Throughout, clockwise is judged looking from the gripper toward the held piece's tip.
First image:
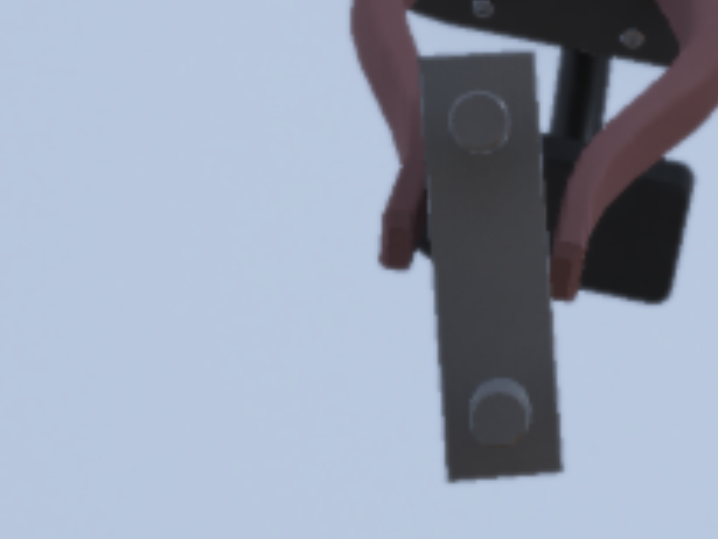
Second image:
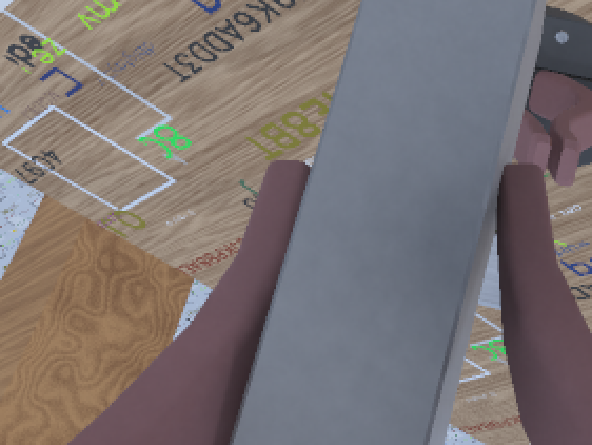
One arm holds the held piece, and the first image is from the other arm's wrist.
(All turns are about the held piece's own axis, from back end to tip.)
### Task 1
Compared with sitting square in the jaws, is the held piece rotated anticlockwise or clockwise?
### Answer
Clockwise
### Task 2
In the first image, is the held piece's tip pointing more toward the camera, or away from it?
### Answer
Toward
